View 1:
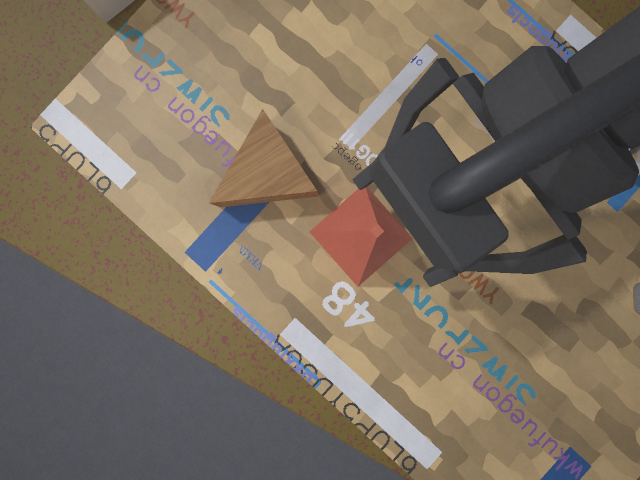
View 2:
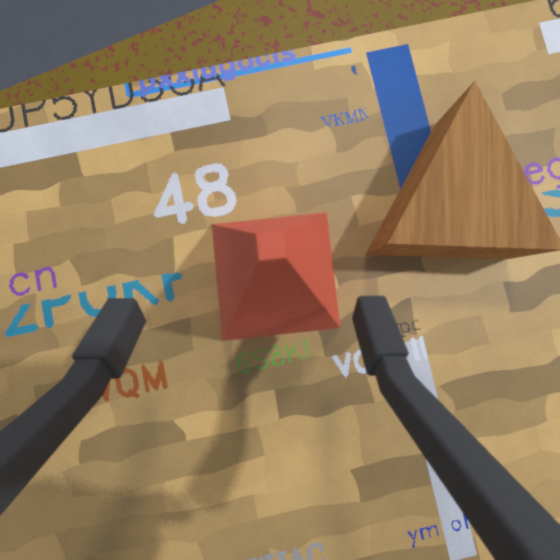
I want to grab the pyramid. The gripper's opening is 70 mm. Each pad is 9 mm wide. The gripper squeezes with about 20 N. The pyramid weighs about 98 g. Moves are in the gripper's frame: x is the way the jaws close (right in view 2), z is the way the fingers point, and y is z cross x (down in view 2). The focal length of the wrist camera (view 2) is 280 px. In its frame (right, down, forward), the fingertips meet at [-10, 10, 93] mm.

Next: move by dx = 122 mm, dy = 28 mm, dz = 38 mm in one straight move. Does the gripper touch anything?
Yes.
